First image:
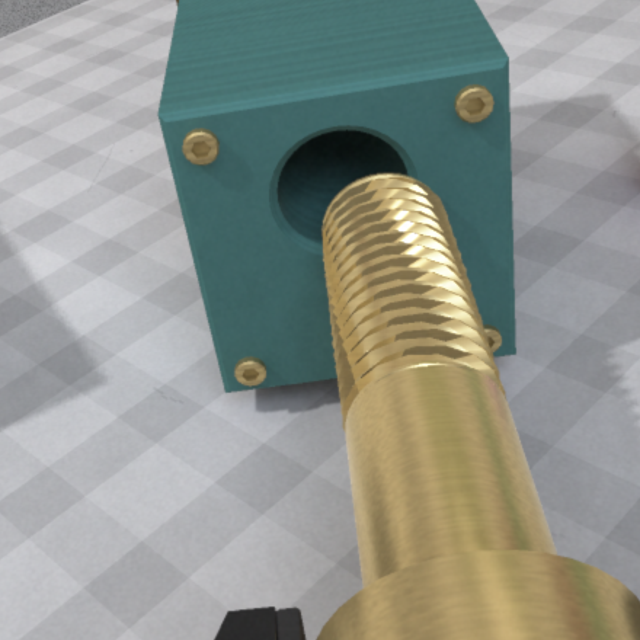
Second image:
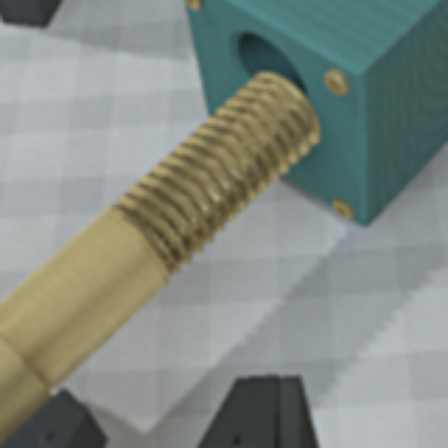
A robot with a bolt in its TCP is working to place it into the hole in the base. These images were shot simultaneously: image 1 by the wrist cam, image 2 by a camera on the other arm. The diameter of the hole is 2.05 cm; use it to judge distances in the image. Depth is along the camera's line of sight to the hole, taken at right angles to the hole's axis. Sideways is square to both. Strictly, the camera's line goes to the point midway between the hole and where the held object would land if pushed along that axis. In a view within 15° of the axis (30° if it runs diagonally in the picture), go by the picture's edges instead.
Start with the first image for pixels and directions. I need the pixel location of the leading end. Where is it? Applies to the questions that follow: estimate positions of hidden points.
(383, 226)

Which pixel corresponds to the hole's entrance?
(343, 194)

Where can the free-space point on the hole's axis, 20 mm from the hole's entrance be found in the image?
(355, 264)

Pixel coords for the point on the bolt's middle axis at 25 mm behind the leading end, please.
(403, 319)

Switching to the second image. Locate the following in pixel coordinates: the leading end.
(288, 107)

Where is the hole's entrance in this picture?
(268, 74)

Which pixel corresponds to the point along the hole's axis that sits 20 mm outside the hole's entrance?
(202, 132)

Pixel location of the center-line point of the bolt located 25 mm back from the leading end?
(208, 180)

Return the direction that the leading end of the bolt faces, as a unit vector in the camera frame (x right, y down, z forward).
[0.65, -0.59, 0.48]

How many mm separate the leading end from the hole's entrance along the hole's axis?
0.2 mm

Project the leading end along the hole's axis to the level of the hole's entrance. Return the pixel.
(289, 106)

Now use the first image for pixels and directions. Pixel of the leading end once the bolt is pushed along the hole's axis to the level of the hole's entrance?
(383, 225)

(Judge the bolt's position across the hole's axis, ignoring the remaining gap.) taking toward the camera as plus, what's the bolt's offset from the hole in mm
-6.9 mm

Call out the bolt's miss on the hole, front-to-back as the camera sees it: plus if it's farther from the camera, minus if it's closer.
+6.9 mm
